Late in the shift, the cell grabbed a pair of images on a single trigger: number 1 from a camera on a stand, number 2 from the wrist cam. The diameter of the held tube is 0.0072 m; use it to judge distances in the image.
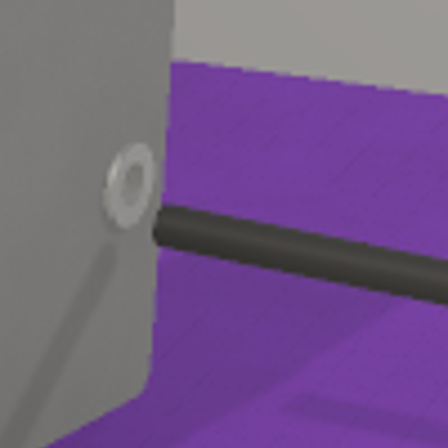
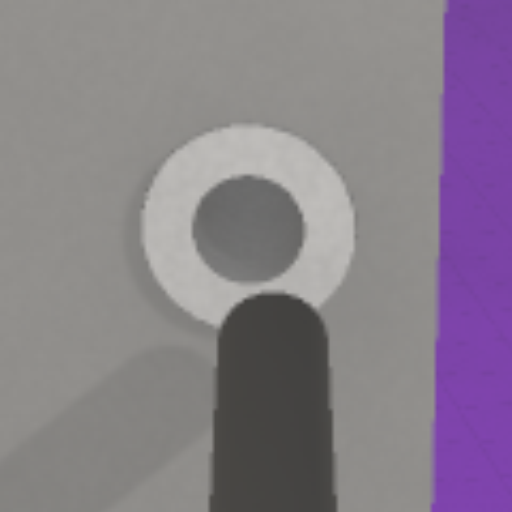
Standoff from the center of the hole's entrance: 5 mm
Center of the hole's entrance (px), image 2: (248, 230)
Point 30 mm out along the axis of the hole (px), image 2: (220, 391)
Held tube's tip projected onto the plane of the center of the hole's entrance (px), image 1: (136, 219)
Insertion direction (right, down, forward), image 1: [-0.82, -0.21, 0.52]
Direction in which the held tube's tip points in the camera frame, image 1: [-0.85, -0.20, 0.49]
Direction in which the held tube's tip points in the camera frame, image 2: [0.00, -0.44, 0.90]
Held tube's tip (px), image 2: (273, 344)
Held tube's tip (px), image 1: (162, 224)
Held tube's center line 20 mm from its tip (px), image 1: (275, 247)
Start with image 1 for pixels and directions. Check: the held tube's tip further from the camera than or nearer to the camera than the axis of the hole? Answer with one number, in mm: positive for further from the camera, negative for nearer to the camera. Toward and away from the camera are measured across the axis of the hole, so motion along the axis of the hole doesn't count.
4
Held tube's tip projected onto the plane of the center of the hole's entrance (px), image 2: (276, 320)
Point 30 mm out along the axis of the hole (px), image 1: (300, 221)
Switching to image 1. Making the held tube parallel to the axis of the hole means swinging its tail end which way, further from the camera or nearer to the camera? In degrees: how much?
2° nearer
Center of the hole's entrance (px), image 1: (133, 185)
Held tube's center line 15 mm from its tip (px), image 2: (273, 428)
